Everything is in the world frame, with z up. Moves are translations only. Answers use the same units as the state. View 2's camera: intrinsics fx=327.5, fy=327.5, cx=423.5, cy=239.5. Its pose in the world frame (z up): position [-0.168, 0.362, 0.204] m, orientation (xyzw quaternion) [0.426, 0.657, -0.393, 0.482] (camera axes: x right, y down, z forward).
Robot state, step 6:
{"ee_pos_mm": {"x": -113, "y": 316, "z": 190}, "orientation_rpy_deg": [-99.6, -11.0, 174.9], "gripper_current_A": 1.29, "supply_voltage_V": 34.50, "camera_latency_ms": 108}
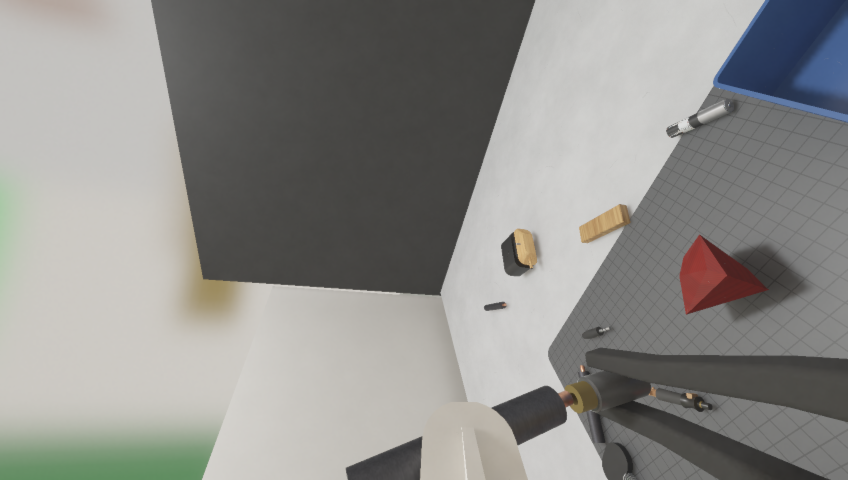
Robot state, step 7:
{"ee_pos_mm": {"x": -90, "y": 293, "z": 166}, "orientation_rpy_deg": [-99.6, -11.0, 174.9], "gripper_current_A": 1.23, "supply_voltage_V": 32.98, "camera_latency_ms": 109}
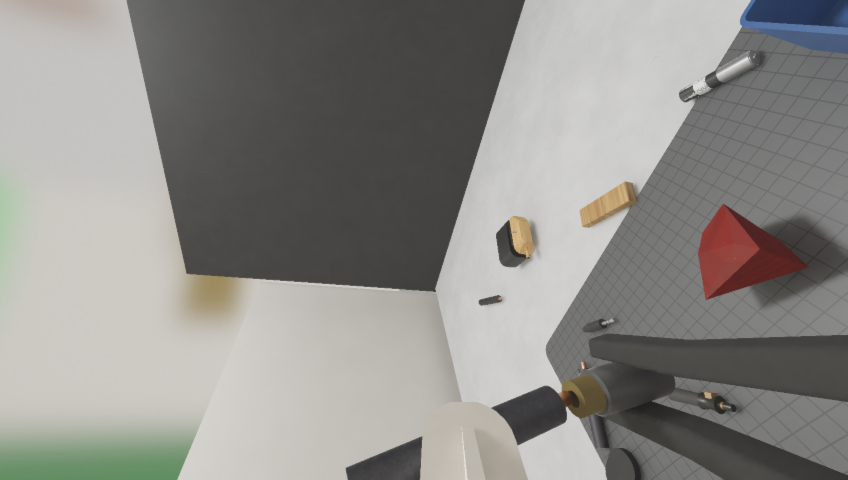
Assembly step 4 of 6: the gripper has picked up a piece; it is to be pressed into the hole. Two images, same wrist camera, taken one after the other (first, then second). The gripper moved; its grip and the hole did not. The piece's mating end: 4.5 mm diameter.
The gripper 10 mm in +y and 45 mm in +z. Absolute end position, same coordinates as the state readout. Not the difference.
{"x": -90, "y": 303, "z": 211}
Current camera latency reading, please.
109 ms
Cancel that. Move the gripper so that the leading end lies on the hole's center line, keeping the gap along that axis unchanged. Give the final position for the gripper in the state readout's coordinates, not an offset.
{"x": -91, "y": 295, "z": 166}
